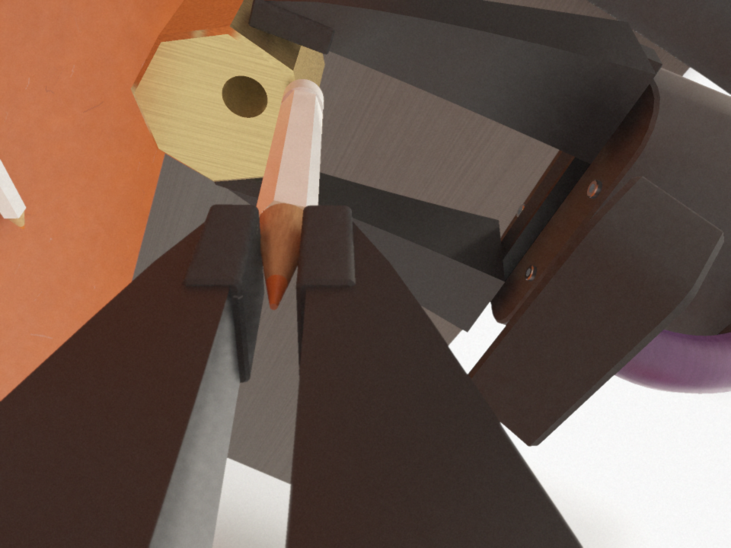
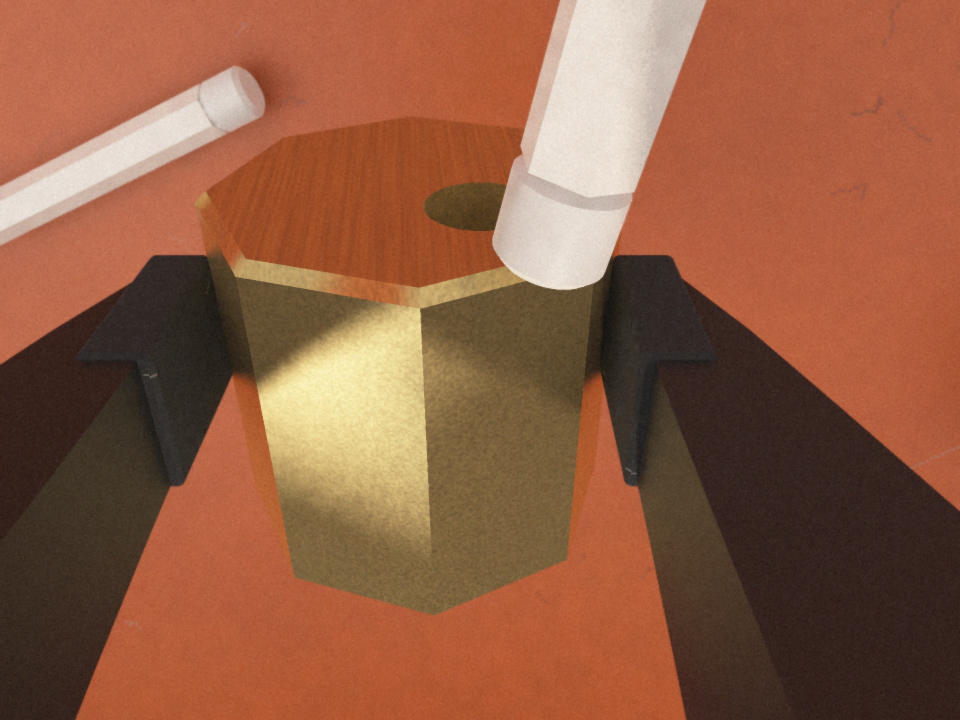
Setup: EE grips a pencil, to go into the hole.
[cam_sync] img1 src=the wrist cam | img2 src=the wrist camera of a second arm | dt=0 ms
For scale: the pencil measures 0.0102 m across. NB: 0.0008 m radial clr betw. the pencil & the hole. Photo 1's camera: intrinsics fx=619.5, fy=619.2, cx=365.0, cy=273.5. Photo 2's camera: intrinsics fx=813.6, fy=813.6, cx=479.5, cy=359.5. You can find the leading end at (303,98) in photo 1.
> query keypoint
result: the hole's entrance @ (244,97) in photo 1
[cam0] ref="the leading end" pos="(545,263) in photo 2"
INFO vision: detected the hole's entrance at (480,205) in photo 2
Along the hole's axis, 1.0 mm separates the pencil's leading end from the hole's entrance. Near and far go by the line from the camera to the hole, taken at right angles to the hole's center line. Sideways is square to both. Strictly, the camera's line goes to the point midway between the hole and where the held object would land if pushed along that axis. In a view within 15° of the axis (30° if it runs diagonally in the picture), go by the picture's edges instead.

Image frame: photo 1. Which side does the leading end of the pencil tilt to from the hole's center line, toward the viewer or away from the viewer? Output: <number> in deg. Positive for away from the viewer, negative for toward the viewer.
13
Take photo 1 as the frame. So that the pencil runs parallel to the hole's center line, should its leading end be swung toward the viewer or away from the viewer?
Toward
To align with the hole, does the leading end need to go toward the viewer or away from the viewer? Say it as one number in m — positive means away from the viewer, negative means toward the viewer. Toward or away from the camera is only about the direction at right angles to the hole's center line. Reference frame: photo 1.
0.0065
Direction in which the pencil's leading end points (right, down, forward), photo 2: [-0.22, 0.78, 0.59]
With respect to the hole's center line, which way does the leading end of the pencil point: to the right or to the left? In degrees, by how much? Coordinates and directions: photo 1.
1° left
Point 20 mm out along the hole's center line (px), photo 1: (227,139)
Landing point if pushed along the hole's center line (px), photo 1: (303,96)
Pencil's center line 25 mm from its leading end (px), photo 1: (298,132)
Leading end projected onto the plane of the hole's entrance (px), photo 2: (545,273)
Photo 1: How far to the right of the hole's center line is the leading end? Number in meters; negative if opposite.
0.0137
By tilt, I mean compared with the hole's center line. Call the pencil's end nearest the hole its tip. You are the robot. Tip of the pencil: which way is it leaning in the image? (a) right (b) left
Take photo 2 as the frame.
b
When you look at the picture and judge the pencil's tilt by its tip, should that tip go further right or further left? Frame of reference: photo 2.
The tip should go further right.
